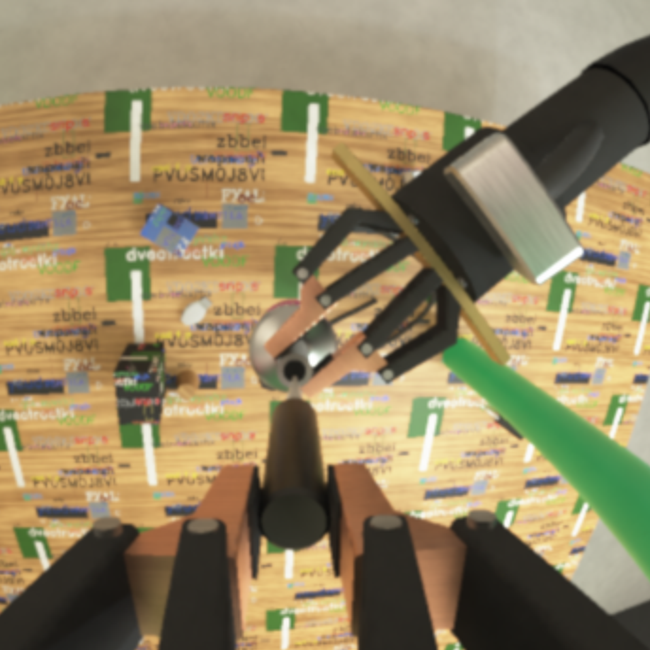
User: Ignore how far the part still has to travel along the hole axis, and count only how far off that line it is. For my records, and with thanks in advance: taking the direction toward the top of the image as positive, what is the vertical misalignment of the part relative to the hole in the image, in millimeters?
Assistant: -2.7 mm
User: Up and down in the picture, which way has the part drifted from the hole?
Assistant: Down
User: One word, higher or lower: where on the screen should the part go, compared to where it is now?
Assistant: higher
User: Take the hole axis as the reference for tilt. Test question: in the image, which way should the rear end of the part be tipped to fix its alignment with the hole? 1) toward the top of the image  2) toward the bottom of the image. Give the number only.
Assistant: 1
